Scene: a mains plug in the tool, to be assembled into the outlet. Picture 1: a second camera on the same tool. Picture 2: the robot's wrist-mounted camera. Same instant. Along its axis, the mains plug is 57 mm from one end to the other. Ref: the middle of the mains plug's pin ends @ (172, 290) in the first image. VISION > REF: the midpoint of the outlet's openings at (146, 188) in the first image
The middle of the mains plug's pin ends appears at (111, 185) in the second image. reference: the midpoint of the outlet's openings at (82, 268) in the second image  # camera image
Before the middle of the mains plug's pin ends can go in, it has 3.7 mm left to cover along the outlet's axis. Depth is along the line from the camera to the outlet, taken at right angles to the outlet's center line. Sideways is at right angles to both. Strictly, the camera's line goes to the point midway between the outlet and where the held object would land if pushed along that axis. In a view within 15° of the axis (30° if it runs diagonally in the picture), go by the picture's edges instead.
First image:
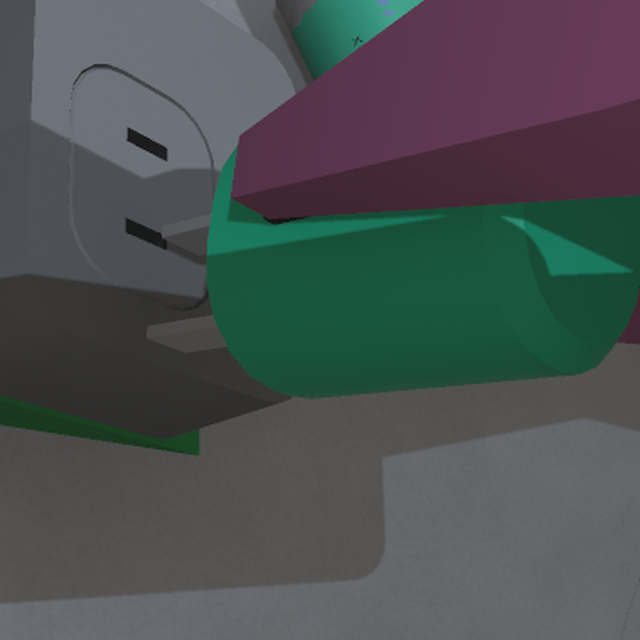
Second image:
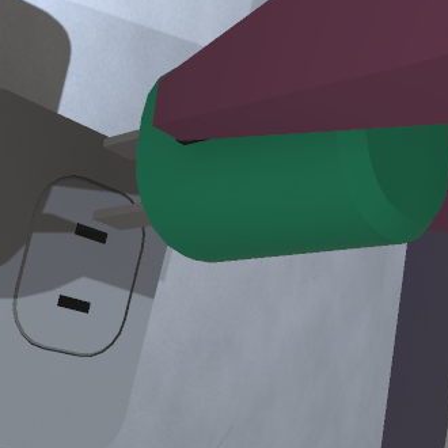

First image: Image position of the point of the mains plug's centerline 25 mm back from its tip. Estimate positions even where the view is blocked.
(322, 260)
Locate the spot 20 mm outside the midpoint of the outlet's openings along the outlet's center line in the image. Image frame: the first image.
(260, 128)
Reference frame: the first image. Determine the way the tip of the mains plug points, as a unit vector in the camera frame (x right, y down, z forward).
[-0.74, 0.00, 0.67]
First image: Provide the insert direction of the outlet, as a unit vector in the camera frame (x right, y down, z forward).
[-0.76, 0.17, 0.63]
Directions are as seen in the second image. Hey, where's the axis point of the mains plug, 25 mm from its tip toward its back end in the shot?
(220, 162)
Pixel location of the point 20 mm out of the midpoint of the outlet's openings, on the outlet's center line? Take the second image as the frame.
(157, 282)
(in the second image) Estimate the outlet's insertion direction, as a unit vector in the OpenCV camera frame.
[-0.70, -0.17, 0.69]
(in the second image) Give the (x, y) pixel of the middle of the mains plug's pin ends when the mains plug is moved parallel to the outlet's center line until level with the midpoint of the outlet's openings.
(98, 184)
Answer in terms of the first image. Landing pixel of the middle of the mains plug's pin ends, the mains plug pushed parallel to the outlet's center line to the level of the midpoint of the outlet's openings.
(152, 299)
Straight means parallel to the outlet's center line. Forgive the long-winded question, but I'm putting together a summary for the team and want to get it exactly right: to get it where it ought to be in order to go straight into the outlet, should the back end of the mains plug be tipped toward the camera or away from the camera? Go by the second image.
Toward
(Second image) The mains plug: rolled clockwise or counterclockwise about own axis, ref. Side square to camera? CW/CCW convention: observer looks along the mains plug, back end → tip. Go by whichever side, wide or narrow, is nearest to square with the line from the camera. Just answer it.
clockwise
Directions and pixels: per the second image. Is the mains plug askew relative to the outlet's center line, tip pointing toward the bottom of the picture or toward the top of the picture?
down
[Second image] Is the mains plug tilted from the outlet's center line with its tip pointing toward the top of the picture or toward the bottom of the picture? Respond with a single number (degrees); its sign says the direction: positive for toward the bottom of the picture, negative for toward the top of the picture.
+10
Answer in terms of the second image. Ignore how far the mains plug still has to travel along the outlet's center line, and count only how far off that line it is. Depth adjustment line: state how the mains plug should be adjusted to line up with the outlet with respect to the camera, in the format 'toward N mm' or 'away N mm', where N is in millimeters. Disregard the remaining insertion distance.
toward 1.6 mm
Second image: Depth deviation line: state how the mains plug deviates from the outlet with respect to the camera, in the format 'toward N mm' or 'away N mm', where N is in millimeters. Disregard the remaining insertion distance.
away 1.6 mm
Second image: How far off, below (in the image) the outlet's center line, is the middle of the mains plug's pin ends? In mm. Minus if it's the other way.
-14.8
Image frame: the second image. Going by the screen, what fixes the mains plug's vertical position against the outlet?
Bring it lower
